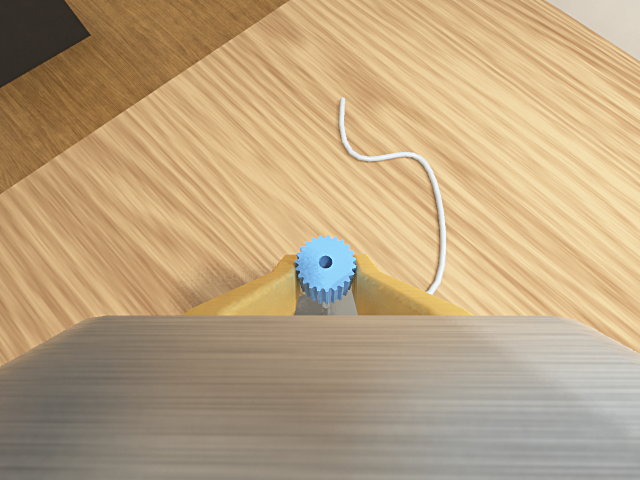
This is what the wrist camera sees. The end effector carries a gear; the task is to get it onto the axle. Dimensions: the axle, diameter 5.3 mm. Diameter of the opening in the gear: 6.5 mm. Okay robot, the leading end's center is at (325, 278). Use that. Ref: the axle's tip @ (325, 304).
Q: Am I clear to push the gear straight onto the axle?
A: Yes. It's lined up and straight, so push it straight on.
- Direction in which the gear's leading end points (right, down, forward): [0.02, 0.45, 0.89]
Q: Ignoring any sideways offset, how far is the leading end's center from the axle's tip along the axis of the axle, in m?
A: Unclear when looking along the axis: probably 0.0490 to 0.0710 m. A side view would help.
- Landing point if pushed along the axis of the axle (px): (326, 304)
